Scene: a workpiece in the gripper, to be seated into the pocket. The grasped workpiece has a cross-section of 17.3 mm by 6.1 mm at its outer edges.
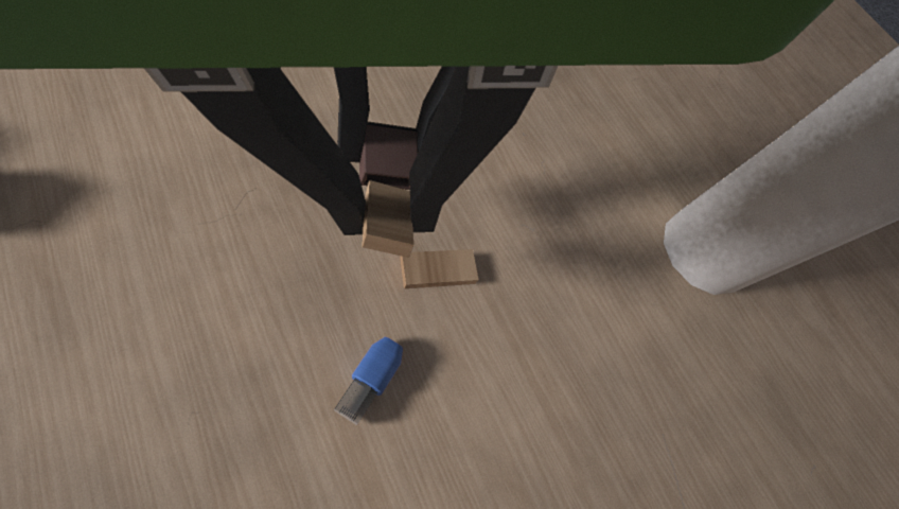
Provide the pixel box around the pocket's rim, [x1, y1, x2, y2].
[365, 175, 413, 188]
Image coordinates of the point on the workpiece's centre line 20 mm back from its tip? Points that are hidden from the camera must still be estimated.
[388, 218]
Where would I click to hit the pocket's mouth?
[389, 181]
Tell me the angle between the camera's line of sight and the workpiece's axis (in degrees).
30
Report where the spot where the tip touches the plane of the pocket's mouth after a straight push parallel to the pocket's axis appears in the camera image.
[387, 179]
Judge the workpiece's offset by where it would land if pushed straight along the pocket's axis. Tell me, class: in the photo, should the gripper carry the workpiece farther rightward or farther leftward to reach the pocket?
It should carry it farther rightward.
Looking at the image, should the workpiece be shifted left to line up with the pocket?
No
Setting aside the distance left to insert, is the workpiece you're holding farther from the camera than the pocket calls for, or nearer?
Nearer
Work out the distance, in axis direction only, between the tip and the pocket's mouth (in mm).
5.6
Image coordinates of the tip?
[387, 191]
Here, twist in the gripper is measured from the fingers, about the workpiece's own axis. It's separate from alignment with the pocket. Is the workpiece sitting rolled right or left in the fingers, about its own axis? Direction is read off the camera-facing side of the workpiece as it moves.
right
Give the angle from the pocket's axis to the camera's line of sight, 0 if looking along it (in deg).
63
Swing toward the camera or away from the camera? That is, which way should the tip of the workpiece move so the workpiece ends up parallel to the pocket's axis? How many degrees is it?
34 deg toward
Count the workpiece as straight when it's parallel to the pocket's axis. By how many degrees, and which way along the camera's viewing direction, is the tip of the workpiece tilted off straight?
34° away from the camera
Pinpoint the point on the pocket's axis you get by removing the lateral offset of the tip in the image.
[389, 193]
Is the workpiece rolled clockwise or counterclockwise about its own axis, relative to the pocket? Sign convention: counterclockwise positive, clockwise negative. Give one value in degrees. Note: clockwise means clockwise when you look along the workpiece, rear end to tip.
-4
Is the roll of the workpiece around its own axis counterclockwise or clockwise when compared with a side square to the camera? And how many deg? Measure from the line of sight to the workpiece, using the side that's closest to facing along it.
16 deg clockwise
